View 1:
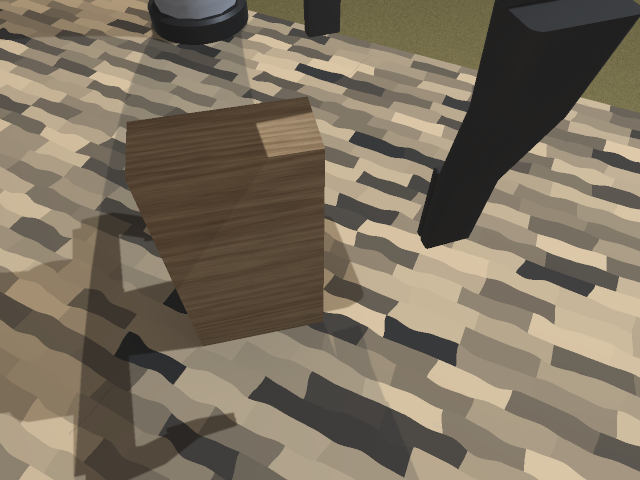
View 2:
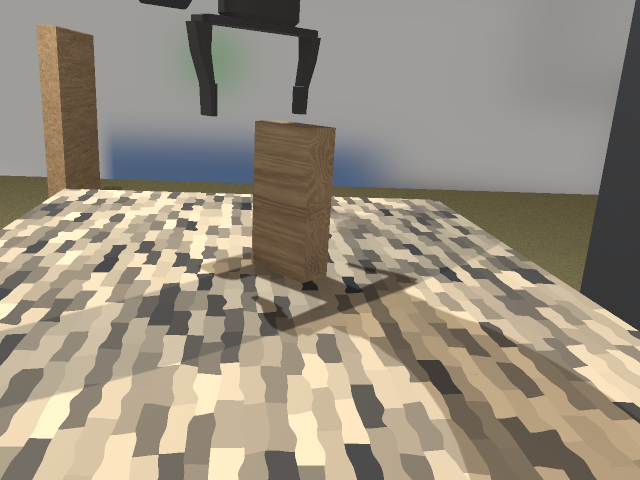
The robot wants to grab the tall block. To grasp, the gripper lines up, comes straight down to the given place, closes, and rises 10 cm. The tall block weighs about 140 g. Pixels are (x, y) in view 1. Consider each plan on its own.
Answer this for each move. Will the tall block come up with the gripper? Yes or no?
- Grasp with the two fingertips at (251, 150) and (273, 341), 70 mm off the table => Yes
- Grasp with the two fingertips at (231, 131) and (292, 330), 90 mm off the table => Yes
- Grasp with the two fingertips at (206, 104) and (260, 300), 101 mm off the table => Yes
